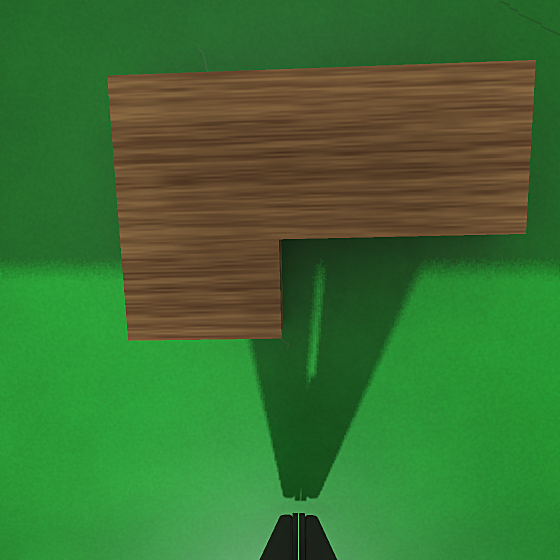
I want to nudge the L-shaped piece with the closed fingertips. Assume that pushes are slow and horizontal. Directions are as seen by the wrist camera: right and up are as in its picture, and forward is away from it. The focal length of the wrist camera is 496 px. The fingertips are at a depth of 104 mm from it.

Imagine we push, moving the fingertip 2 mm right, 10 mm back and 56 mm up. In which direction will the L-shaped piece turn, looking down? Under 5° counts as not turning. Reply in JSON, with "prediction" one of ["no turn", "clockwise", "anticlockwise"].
{"prediction": "no turn"}
